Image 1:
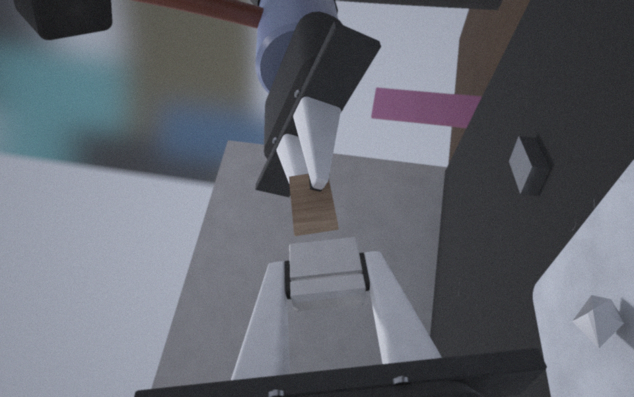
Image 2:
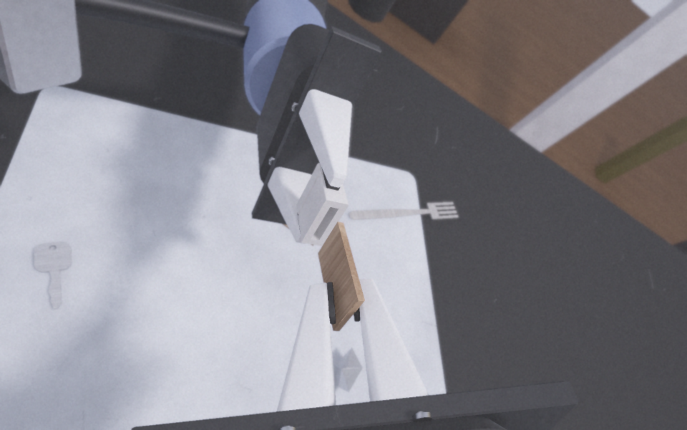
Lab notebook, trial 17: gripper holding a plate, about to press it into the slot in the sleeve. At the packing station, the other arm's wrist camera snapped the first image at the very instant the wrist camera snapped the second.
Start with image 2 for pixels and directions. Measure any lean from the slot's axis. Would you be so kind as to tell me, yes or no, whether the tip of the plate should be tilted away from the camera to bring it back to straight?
No
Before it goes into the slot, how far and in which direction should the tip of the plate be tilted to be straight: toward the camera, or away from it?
1.9° toward the camera
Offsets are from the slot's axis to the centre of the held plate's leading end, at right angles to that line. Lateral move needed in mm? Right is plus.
-1.2 mm
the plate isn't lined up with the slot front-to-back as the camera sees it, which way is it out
forward, toward the camera
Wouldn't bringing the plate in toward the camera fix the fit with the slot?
No
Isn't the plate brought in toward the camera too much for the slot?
Yes
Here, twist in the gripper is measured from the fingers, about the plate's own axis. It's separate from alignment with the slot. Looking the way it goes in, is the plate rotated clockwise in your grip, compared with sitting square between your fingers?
Yes
